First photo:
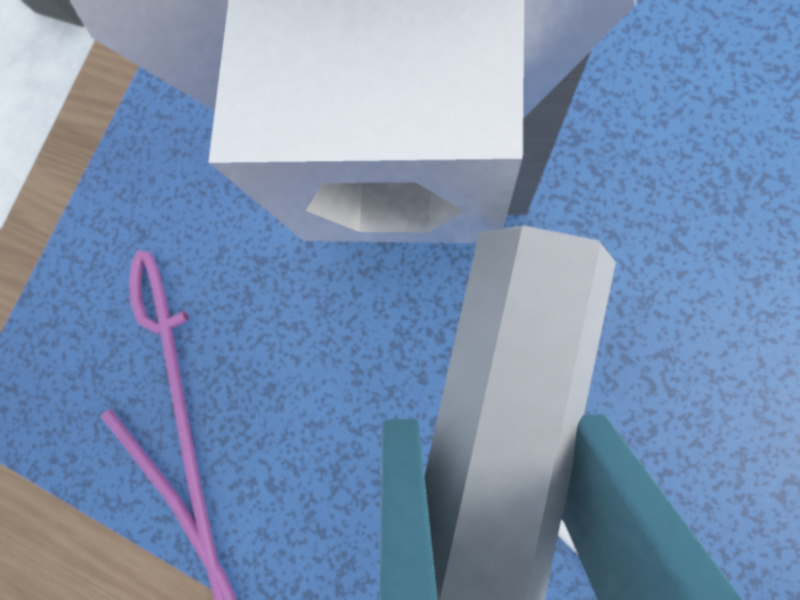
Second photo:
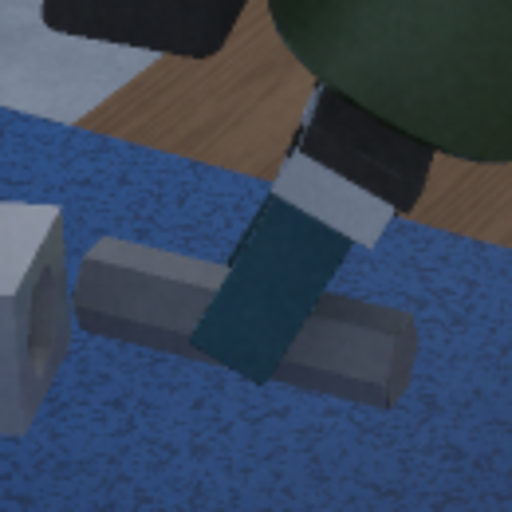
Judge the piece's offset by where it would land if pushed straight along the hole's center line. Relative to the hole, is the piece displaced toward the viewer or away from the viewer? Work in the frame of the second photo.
Away from the viewer
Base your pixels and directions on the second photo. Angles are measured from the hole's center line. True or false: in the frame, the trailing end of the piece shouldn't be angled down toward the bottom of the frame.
True
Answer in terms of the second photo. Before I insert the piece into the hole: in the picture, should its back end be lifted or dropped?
Lifted
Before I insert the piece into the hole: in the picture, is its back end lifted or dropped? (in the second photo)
Dropped
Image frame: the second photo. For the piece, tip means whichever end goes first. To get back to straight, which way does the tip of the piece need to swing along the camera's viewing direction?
Toward the camera
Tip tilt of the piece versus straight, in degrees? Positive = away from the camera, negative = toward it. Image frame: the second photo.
+7°
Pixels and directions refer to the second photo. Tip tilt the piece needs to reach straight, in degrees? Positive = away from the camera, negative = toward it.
-7°
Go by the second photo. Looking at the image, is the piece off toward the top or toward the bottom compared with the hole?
It's off toward the top of the image.
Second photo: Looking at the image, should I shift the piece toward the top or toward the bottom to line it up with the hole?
Shift it toward the bottom of the image.
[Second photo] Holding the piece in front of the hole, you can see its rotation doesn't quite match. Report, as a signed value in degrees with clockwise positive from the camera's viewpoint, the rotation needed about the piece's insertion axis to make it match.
-3 degrees
